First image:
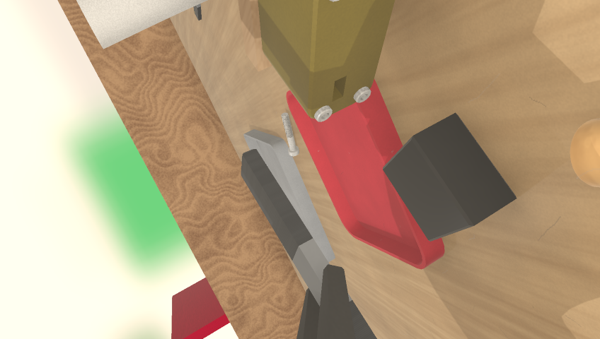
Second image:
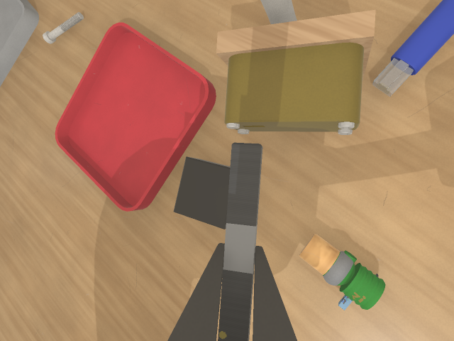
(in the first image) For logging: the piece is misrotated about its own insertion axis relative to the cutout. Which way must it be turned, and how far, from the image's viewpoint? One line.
counterclockwise 9.1 degrees

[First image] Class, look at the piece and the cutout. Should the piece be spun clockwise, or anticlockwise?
anticlockwise

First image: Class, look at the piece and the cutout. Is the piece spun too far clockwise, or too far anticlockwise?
clockwise

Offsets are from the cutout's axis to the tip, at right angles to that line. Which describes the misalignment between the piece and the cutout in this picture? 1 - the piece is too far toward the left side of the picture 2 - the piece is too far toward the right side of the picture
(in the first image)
1

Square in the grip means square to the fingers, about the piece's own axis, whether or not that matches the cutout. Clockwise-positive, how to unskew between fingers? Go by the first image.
+8.9°

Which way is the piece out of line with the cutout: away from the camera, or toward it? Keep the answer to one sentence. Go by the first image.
It is out of line toward the camera.

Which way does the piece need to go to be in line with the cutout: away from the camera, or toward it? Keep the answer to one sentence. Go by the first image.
It needs to go away from the camera.
